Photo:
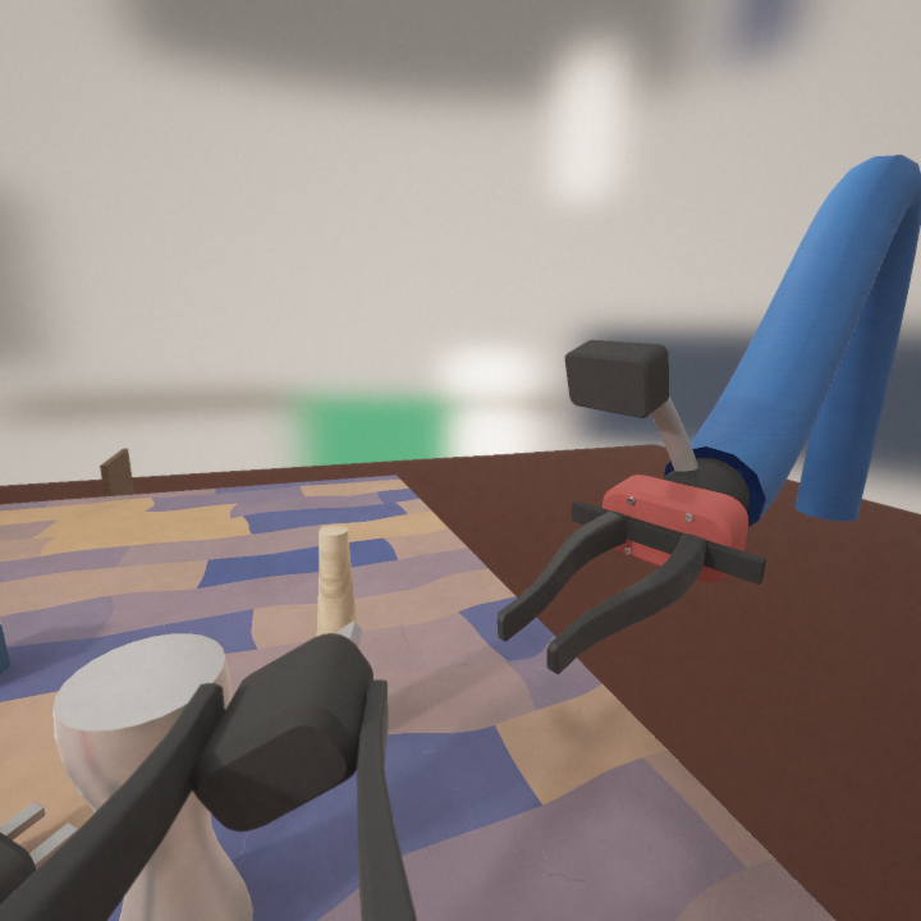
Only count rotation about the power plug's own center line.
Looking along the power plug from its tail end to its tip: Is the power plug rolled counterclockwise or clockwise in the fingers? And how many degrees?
Counterclockwise, 32°
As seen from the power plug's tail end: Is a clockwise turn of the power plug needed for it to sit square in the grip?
Yes
